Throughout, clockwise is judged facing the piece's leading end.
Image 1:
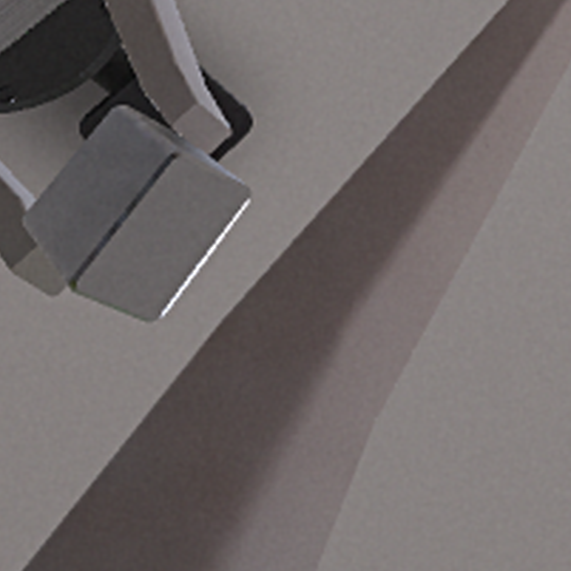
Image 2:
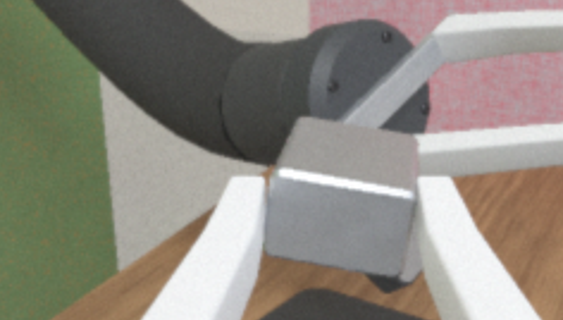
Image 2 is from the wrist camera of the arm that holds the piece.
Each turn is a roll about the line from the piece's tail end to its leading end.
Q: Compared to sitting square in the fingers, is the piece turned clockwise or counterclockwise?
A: Counterclockwise
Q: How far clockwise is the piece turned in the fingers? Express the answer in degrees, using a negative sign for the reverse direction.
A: -9
